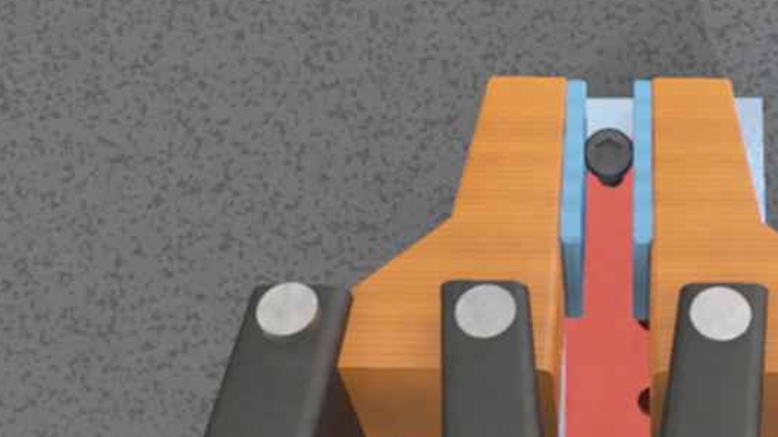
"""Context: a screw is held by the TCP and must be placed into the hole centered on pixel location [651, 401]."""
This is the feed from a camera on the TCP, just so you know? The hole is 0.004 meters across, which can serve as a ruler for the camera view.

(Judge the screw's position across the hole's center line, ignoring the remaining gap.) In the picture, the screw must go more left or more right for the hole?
More right
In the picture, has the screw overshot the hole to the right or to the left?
It has overshot to the left.
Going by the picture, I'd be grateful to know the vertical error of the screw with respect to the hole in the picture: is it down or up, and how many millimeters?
Up, 25.6 mm
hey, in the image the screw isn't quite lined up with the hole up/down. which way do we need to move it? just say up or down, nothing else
down
